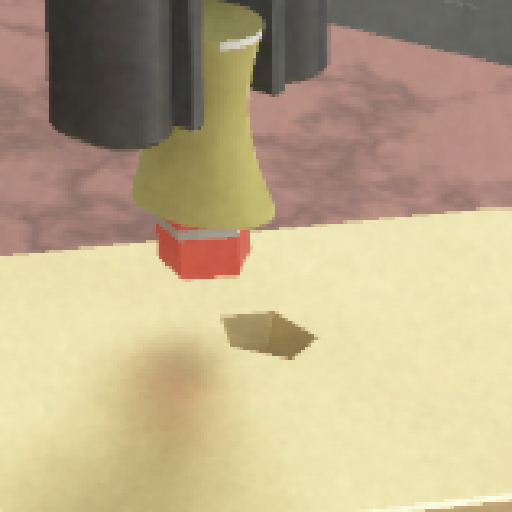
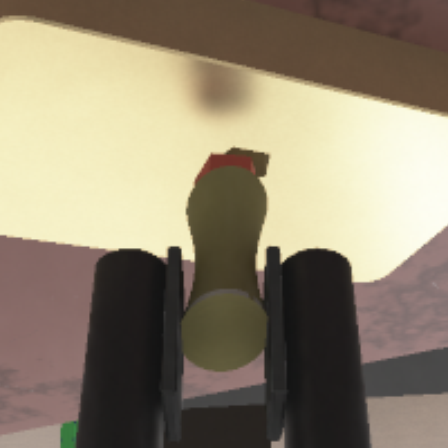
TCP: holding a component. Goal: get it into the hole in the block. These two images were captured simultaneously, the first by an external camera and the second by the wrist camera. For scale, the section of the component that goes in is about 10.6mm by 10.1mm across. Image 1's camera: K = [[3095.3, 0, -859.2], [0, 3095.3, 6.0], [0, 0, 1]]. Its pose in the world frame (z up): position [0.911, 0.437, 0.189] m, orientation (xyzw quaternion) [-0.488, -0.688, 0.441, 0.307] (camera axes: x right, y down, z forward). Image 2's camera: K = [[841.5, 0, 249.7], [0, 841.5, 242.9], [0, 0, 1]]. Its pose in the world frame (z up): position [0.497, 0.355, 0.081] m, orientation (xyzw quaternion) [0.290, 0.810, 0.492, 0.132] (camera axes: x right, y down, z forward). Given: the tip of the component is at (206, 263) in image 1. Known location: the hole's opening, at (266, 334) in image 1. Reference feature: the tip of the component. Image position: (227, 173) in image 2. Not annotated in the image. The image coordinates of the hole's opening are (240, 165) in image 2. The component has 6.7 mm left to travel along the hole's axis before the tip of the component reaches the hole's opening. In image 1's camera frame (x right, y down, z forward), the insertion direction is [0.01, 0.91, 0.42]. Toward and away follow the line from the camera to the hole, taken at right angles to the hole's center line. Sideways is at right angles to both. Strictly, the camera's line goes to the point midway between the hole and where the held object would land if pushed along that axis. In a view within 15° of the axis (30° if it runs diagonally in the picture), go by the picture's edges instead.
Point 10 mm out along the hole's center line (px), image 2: (244, 214)

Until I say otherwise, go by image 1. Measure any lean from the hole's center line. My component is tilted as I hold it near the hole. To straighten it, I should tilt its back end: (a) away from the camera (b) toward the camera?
b

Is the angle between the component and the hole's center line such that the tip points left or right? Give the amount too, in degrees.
11.1 deg right
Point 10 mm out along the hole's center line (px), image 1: (279, 260)
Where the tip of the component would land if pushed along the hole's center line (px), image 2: (225, 139)
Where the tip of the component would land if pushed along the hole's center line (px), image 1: (198, 311)

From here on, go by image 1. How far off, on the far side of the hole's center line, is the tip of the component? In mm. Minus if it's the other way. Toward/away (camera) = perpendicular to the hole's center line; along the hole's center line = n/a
2.4

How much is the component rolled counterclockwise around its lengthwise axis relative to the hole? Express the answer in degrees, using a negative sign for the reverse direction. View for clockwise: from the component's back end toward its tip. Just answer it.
15.3

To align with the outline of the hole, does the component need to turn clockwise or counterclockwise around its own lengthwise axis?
Clockwise
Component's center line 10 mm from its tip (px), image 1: (200, 186)
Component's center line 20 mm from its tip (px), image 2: (225, 270)
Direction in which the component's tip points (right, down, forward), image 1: [0.17, 0.94, 0.31]

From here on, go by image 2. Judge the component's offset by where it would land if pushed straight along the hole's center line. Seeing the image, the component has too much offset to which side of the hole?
The left

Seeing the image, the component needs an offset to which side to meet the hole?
The right
